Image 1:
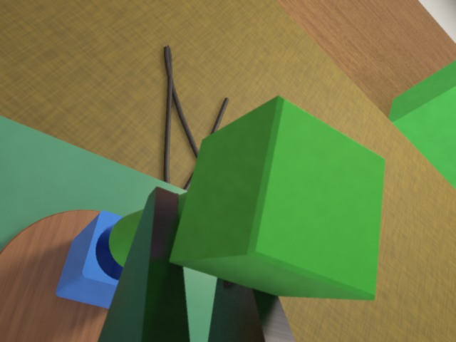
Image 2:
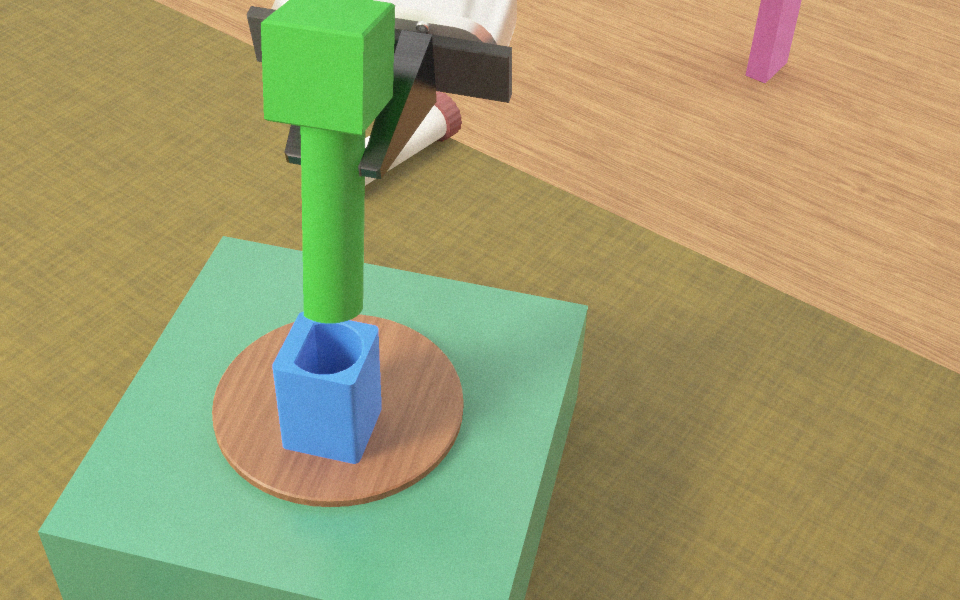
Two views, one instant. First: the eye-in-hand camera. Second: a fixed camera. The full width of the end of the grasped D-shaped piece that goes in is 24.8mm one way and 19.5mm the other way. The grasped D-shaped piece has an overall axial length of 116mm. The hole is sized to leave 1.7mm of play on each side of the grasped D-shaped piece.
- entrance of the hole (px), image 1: [124, 251]
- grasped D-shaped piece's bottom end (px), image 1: [136, 241]
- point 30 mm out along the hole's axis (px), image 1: [150, 233]
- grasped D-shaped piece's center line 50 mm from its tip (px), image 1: [188, 229]
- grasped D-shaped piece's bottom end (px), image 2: [330, 305]
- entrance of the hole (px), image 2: [326, 347]
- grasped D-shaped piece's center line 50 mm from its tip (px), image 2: [330, 188]
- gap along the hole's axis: 21.4 mm
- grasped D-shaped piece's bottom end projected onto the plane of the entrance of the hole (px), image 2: [333, 344]
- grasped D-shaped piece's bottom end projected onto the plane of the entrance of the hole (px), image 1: [119, 253]
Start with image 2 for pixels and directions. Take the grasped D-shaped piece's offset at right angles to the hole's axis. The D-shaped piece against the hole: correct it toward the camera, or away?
toward the camera
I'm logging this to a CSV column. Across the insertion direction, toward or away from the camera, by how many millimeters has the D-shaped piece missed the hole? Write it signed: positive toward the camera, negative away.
-0.9
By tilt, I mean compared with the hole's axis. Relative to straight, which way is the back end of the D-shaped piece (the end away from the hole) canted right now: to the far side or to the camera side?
Far side
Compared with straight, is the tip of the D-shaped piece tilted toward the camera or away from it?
The tip is tilted 11° toward the camera.
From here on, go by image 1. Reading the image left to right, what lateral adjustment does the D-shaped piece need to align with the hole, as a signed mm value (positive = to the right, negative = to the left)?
+2.6 mm
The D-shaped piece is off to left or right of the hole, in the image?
Left
